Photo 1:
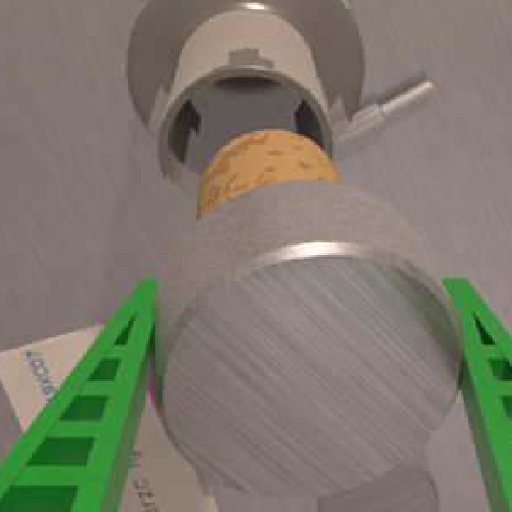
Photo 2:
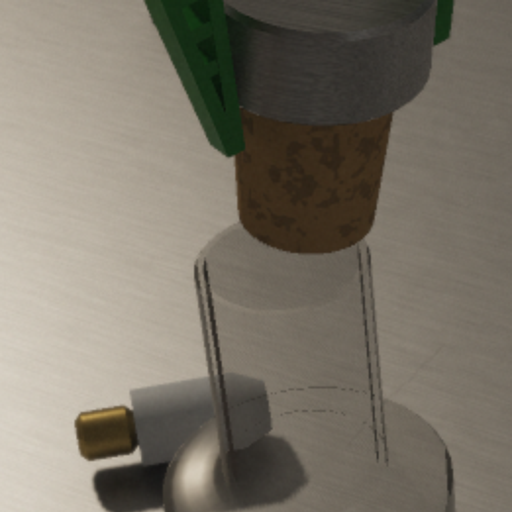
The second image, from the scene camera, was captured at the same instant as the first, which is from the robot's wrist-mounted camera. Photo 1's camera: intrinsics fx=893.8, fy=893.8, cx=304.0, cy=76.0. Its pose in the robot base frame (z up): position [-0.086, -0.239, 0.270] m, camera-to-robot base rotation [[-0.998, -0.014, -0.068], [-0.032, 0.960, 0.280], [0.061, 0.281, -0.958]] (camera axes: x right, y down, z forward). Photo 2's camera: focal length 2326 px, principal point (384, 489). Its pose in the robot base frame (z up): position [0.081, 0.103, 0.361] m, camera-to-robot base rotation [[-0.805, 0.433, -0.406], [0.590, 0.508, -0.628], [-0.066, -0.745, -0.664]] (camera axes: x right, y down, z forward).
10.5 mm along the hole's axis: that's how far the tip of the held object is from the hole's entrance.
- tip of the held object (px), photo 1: (268, 193)
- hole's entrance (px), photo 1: (246, 150)
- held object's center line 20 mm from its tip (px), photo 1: (285, 260)
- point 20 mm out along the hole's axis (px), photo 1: (246, 196)
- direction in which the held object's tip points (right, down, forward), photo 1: [-0.16, -0.37, 0.92]
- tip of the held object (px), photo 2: (306, 213)
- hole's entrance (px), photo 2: (281, 262)
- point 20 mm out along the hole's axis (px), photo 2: (270, 165)
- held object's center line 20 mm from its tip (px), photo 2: (311, 114)
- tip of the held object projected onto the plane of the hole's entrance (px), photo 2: (311, 262)
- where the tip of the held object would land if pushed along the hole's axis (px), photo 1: (267, 169)
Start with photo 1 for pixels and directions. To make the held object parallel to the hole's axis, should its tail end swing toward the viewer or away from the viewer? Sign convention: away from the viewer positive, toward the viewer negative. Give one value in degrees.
-5
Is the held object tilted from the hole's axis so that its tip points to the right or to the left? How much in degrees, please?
5 degrees left
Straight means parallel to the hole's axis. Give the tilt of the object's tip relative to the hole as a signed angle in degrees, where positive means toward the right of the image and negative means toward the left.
-5°
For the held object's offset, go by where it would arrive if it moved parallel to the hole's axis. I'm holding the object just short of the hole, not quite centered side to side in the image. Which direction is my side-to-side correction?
Leftward.
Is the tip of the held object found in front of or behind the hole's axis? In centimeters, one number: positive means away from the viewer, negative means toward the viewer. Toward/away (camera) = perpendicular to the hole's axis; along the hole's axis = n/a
0.38
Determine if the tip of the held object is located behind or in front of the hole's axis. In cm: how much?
0.38 cm behind
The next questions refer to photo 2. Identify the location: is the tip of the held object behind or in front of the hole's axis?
in front
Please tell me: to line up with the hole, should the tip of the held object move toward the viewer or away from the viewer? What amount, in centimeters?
0.12 cm away
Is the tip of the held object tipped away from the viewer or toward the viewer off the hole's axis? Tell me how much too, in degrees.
1 degree away
